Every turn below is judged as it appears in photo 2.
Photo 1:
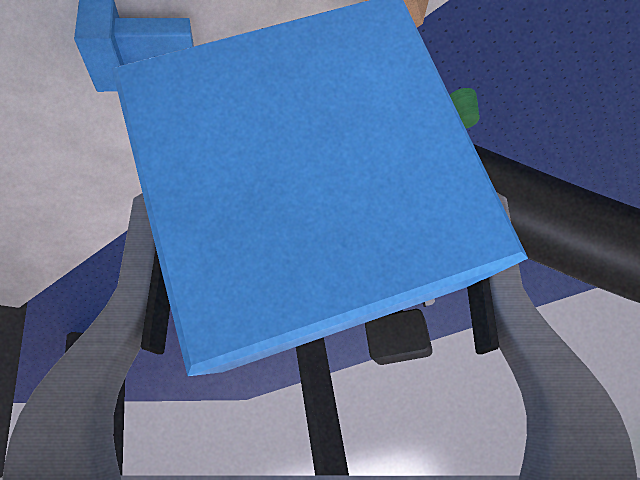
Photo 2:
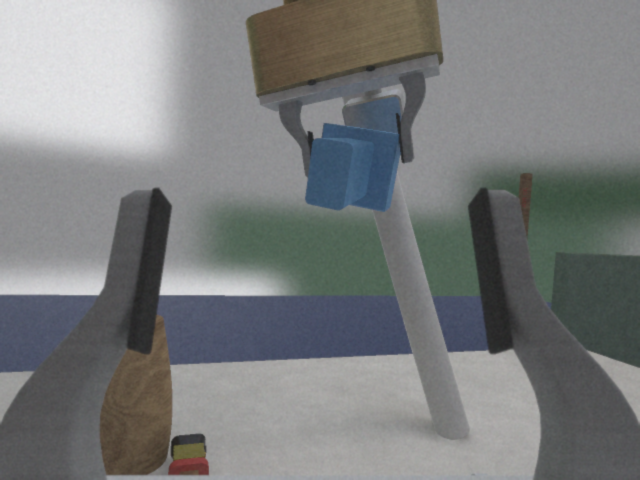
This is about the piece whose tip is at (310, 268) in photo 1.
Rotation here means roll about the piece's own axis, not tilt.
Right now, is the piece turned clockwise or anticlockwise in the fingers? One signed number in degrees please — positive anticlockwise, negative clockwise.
-19

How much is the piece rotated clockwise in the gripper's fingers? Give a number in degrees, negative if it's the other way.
19
